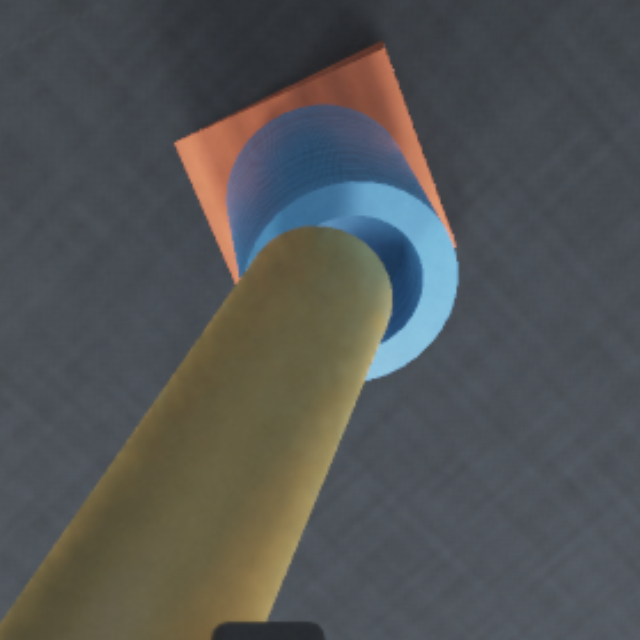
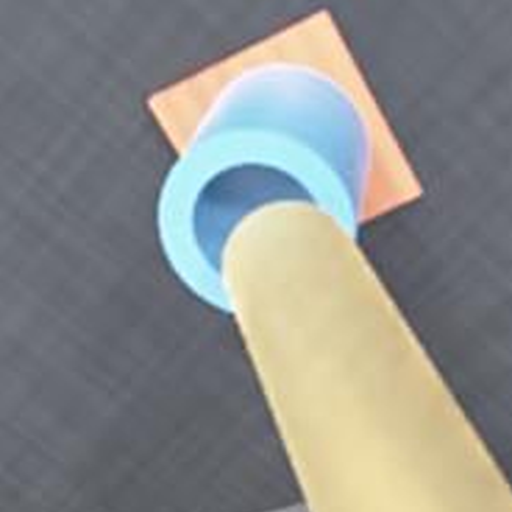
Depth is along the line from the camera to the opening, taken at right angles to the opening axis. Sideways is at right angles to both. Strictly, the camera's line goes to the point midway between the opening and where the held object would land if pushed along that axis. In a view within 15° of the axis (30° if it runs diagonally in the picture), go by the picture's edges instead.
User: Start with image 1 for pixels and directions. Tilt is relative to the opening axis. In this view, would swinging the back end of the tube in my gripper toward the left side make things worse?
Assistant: Yes
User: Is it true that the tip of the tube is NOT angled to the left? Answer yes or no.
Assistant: yes
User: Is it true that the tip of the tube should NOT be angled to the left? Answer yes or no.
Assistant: no
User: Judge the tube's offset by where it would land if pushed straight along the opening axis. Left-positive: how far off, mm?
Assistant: 5 mm
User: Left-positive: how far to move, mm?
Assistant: -5 mm
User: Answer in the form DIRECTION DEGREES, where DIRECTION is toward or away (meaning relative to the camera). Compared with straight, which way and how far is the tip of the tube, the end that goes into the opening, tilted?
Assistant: away 7
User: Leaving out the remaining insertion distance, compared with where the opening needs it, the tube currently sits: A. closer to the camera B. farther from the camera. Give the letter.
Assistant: A
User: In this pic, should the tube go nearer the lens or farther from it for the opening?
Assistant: Farther
